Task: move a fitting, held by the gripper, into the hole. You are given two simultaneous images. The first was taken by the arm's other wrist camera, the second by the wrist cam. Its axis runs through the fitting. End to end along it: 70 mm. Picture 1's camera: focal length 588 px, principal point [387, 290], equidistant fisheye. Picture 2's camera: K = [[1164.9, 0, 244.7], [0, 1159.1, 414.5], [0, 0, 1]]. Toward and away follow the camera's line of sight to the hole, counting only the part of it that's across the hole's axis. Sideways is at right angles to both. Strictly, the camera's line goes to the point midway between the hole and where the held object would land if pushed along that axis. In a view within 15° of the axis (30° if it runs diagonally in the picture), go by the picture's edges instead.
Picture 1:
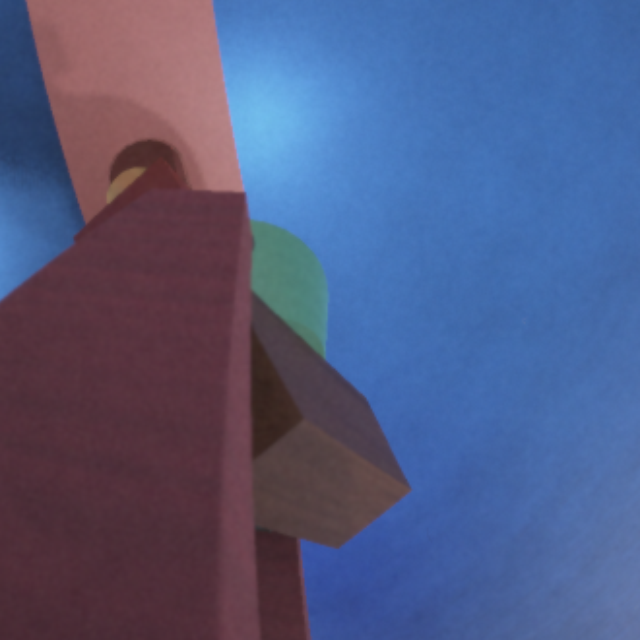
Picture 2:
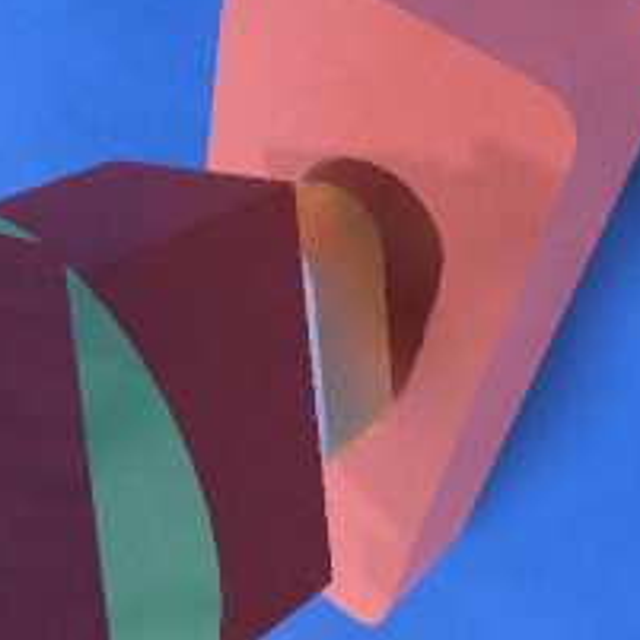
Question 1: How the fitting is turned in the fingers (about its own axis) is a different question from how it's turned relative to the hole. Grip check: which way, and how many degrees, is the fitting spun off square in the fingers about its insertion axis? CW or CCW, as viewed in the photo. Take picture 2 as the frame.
CCW 26.1°
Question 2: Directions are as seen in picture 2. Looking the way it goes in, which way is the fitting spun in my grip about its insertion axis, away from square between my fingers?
Counterclockwise
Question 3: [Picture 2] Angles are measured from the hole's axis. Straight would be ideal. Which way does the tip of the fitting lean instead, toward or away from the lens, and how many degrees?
Away from the lens, 7.8°
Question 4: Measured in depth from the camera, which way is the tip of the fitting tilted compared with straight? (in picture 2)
Away from the camera
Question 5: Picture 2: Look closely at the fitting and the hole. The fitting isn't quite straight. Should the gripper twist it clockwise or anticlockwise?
clockwise
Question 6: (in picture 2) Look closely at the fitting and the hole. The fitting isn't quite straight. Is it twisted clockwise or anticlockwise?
anticlockwise
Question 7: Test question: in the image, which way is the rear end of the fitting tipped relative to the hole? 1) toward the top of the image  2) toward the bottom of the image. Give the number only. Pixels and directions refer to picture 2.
1
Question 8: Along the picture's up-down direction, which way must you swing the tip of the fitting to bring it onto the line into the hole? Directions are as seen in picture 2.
Upward
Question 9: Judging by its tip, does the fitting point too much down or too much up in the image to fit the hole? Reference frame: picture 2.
down
